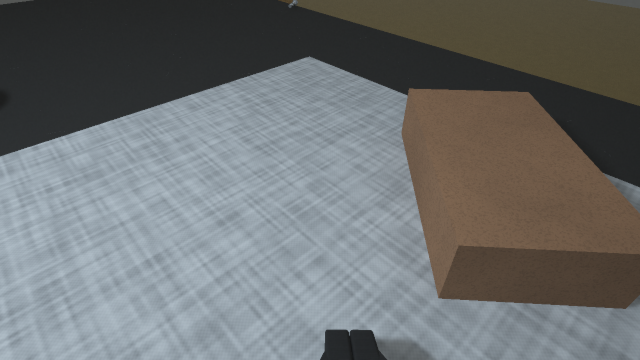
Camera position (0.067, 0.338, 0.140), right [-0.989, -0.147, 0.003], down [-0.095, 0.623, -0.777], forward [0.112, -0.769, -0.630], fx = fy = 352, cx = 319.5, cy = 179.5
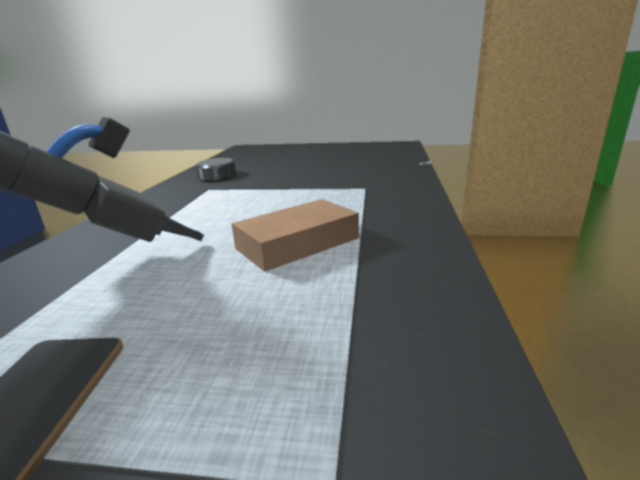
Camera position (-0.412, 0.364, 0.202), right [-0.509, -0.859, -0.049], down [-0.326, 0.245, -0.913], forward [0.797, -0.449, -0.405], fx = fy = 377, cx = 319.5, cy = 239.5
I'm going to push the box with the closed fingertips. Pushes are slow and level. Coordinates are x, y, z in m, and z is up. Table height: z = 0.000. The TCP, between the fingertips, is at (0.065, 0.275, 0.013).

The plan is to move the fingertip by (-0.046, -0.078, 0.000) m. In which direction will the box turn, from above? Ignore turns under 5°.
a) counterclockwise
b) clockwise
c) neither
a

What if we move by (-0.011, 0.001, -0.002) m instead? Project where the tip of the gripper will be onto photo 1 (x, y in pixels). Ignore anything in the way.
(379, 352)

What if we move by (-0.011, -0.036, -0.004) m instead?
(380, 272)

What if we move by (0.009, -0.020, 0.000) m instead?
(331, 293)

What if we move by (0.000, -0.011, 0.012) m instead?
(353, 297)
